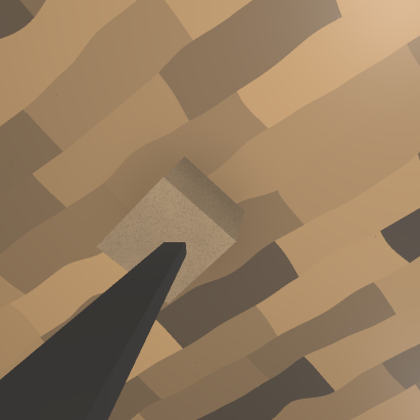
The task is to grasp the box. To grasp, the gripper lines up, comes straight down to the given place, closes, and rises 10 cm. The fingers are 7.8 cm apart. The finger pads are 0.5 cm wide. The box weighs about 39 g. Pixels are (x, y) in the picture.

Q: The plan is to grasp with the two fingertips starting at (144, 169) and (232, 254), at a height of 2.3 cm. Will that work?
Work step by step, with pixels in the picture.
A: Way in: clear.
The fingers overlap it by 2.4 cm from their tips.
Width at the pads: 5.4 cm
Once gripped, the pads press on it head-on.
Weight: about 39 g
Center of mass: (176, 227), 1.3 cm horizontally from the middle of where it's gripped
The pads can hold that.
Answer: Yes.
